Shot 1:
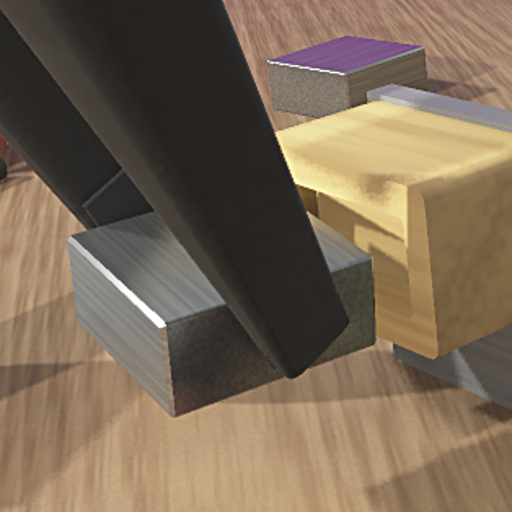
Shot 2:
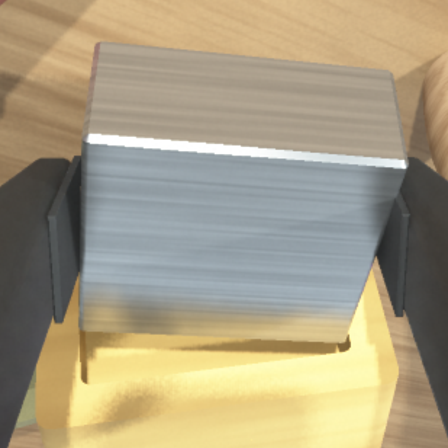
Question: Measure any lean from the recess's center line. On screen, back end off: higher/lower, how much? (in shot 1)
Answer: Higher, 3°

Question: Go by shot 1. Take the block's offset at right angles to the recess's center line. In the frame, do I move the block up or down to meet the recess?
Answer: up

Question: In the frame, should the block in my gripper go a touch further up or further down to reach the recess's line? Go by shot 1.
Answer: up

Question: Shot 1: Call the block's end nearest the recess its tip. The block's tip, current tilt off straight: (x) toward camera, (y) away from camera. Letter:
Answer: x

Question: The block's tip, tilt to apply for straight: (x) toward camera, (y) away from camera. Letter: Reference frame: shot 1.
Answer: y

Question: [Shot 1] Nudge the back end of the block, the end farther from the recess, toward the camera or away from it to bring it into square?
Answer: Toward the camera

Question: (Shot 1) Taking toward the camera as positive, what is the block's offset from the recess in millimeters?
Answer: -1.3 mm

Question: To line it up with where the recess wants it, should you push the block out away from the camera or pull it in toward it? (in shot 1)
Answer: Pull in

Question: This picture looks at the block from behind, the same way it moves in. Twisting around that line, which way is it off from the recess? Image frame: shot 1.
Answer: Clockwise.
